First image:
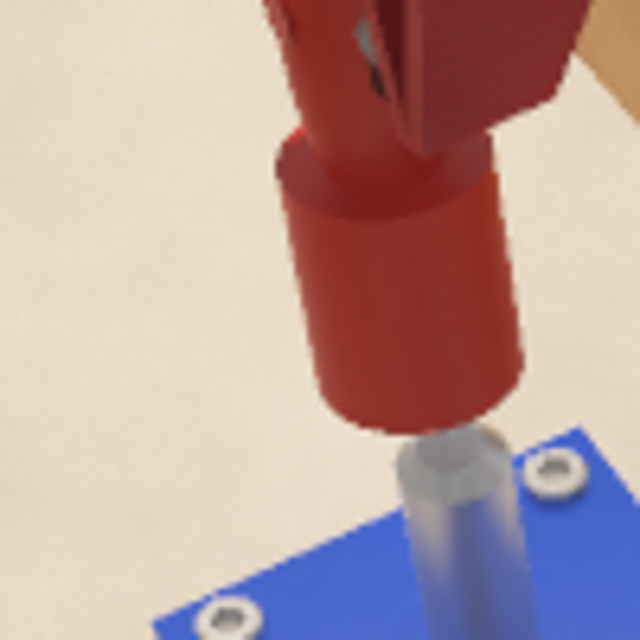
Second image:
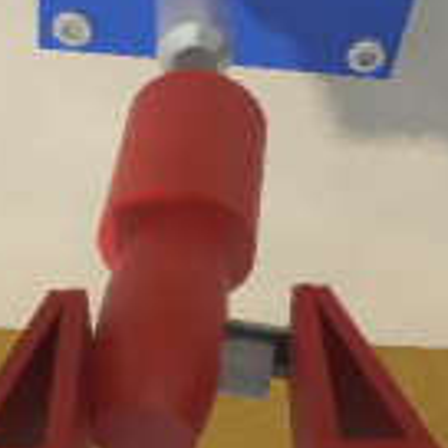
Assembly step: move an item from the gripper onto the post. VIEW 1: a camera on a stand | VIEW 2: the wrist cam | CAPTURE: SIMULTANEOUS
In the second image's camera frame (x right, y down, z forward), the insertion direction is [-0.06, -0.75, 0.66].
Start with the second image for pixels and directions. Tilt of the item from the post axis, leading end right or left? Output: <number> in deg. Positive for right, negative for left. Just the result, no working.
7

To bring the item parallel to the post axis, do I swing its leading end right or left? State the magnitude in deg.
Left, 7 deg

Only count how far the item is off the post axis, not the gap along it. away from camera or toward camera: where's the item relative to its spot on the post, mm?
away from camera, 1 mm

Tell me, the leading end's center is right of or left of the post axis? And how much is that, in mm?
0 mm

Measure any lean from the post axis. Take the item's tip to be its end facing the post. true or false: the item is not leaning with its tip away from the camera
false
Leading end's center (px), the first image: (421, 371)
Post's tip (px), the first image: (450, 445)
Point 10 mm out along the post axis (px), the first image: (435, 364)
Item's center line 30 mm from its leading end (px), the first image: (369, 69)
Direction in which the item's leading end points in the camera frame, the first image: [-0.01, 0.72, 0.69]
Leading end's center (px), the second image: (197, 126)
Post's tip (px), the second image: (195, 64)
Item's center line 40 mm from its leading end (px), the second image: (154, 379)
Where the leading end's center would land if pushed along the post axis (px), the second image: (196, 73)
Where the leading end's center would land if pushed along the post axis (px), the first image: (436, 454)
